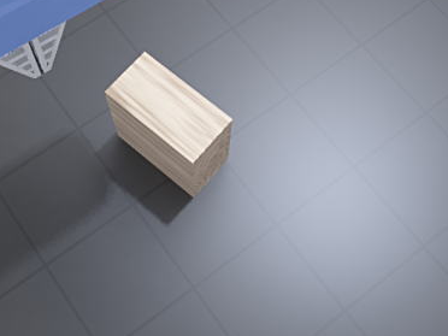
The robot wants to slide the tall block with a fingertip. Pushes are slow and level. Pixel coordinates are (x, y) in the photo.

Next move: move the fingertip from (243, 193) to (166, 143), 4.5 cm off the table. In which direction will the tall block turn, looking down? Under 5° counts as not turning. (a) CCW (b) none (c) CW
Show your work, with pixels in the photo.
In the photo, it goes mostly left.
The center of mass is at (170, 127). Projected to the push's height, it's at (169, 117).
The push's line passes below the center of mass.
Pushing left, below the center of mass, turns it clockwise.
Answer: c
